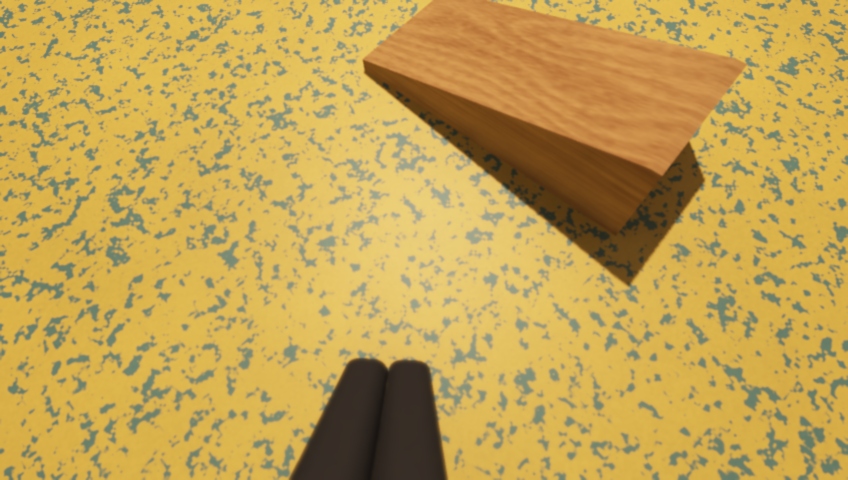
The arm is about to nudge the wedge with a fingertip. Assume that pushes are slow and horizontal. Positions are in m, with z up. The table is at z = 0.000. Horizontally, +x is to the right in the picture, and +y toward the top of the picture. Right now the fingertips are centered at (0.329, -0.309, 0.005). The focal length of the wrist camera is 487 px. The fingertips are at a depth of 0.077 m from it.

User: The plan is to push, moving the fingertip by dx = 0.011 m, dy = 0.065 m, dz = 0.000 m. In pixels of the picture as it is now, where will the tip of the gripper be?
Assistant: (451, 74)

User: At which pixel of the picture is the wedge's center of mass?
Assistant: (558, 98)

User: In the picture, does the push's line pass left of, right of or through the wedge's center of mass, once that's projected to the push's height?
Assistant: Left of it

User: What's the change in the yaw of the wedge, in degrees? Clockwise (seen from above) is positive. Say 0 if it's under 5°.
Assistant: 23
